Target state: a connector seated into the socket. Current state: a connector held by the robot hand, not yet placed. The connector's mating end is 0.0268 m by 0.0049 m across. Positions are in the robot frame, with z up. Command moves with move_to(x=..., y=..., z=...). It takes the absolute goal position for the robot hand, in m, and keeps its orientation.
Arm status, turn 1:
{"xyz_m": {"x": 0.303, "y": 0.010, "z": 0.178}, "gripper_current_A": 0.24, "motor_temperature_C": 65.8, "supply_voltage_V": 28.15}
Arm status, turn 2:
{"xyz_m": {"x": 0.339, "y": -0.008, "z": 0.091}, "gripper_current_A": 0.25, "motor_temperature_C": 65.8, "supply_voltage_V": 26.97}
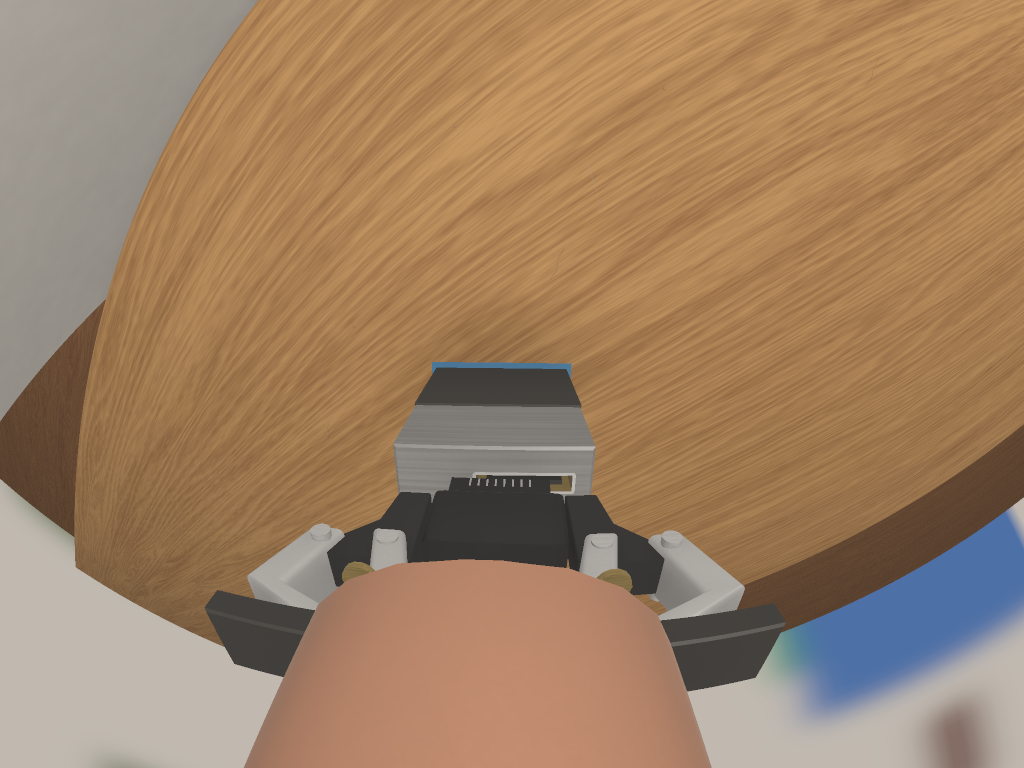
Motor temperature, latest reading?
65.8 C
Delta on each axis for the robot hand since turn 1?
{"x": 0.036, "y": -0.018, "z": -0.087}
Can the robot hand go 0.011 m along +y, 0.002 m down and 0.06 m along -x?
move_to(x=0.279, y=0.003, z=0.089)
